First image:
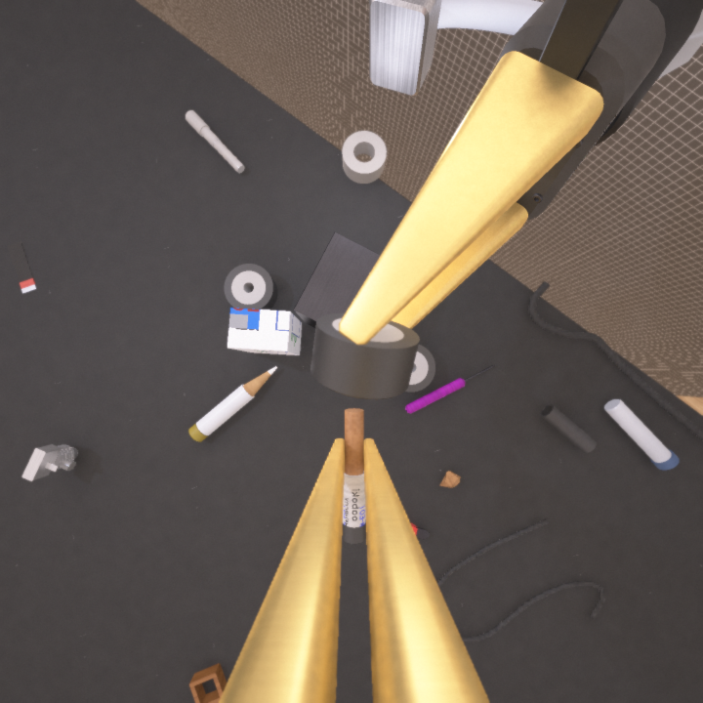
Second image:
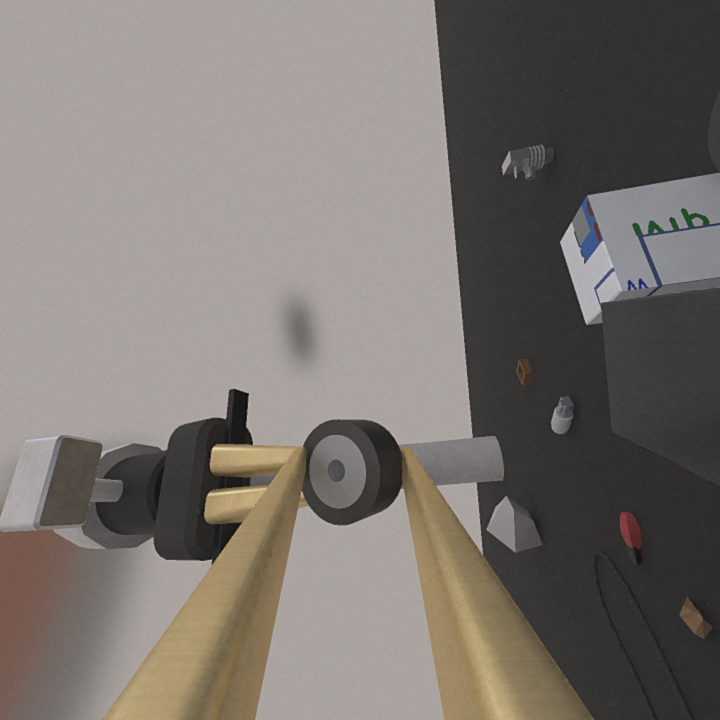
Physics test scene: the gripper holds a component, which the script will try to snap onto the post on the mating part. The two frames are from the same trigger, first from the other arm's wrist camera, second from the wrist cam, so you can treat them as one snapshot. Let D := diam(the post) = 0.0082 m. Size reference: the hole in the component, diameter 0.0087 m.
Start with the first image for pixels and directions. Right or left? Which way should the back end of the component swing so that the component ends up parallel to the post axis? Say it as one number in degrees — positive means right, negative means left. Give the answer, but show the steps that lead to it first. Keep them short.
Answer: Leading end at x=359, y=375
10 mm back along its center line: x=363, y=353
If it were straight, that would be at x=359, y=351
The difference has a component of 3.9 px right
At about 2.46 px/mm, that's 3.9 / 2.46 = 1.6 mm
Its back end leans asin(1.6 / 10) = 9° that way, so its leading end points left
=> -9
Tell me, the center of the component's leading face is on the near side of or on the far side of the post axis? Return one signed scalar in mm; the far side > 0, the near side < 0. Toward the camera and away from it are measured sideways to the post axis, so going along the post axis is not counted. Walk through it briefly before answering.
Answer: The first image: leading end at x=359, y=375, post at x=354, y=410
The second image: leading end at x=363, y=465, post at x=384, y=463
Let g be the gap along the axis, d the offset away from the first image's camera, and s the offset to the right in the first image
s ≈ 2.3 mm
In the first image it looks 14.2 mm out along the axis: 0.98 g + 0.21 d = 14.2
In the second image it looks 7.7 mm out along the axis: 0.23 g - 0.86 d - 0.46 s = 7.7
Solving: g = 15.8 mm, d = -6.0 mm
=> -6.0
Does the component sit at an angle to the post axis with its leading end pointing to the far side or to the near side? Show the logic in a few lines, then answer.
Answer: If it were straight, the component would be seen about 84° from end-on
It's seen about 65° from end-on
Its back end leans 84 - 65 = 19° to the near side, so its leading end points to the far side
=> far side
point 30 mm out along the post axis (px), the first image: x=354, y=340
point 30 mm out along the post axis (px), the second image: x=368, y=455
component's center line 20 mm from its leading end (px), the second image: x=336, y=470
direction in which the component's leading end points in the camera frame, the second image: [0.55, 0.15, 0.83]
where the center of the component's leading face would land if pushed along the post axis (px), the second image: x=372, y=468
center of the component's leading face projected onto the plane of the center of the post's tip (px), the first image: x=359, y=413
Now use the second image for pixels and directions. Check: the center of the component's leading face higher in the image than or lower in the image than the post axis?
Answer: lower
